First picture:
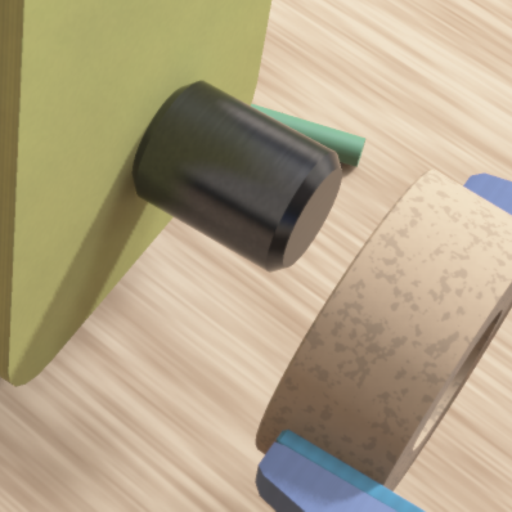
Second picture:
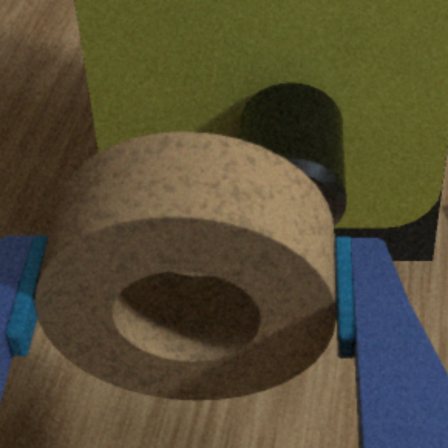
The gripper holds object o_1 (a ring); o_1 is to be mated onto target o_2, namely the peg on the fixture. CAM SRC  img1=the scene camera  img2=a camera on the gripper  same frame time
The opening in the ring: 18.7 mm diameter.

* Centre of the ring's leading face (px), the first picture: (345, 308)
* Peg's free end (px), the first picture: (313, 218)
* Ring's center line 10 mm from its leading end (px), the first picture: (421, 357)
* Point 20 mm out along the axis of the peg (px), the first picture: (460, 301)
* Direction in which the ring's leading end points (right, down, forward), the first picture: [-0.79, -0.50, 0.35]
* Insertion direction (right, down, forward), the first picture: [-0.80, -0.45, 0.41]
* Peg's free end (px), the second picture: (290, 208)
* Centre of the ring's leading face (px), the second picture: (195, 232)
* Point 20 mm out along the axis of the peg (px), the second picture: (289, 309)
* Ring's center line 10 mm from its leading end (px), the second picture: (189, 290)
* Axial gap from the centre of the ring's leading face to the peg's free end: 10.8 mm
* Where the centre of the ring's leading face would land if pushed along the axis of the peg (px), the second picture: (201, 180)
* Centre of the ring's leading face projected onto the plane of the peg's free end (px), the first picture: (263, 261)
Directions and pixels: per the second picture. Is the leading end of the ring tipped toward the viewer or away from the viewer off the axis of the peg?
Toward
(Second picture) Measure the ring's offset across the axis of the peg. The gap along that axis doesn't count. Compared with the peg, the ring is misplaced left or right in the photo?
Left
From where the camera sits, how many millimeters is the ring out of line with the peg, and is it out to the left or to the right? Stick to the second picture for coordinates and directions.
13.2 mm, to the left
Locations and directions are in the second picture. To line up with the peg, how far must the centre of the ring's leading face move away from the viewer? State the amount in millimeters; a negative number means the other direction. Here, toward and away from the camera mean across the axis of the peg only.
4.4
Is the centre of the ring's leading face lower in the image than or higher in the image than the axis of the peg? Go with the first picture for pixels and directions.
Lower
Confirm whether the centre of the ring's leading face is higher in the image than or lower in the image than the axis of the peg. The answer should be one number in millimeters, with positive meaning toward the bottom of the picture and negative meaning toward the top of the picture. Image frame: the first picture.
7.4
